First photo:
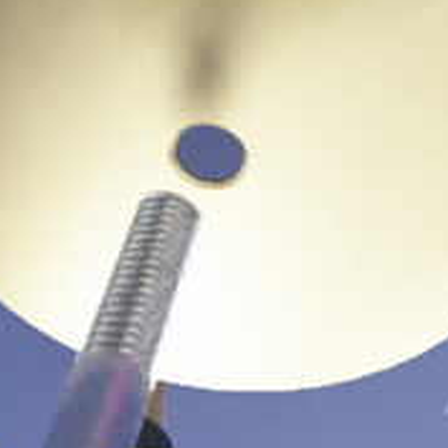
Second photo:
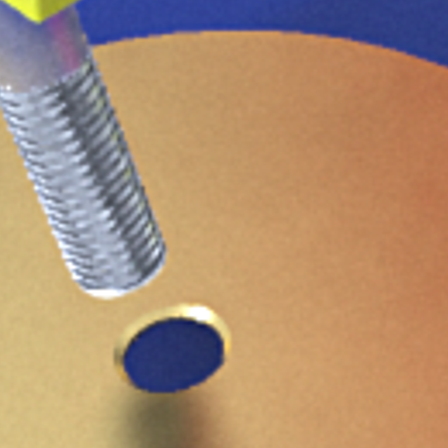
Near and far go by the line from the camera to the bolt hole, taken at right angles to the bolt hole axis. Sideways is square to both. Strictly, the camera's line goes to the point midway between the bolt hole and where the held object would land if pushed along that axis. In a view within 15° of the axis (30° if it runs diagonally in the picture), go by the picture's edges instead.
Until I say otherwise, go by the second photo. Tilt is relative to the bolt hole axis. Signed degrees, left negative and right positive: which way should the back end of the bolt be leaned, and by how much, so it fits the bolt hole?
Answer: +5°
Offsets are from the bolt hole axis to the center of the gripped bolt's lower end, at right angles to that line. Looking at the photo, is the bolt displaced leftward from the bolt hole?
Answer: Yes
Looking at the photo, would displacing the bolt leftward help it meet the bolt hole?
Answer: No
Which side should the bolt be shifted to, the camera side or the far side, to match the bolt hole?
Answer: The camera side, 2.4 mm.
